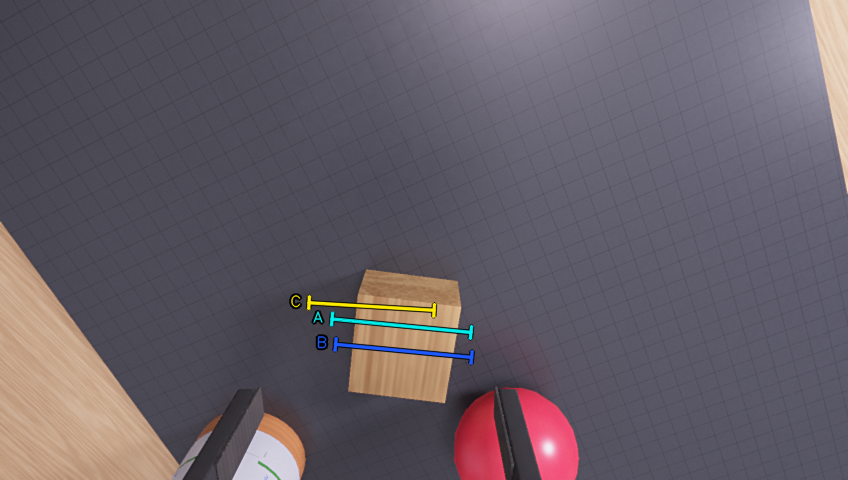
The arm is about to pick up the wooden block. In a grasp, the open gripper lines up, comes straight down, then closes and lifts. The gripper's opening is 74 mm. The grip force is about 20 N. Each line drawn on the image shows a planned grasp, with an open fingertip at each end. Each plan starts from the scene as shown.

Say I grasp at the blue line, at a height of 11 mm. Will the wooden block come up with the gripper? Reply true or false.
true

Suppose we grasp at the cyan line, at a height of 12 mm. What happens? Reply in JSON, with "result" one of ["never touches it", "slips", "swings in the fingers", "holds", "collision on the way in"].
{"result": "holds"}
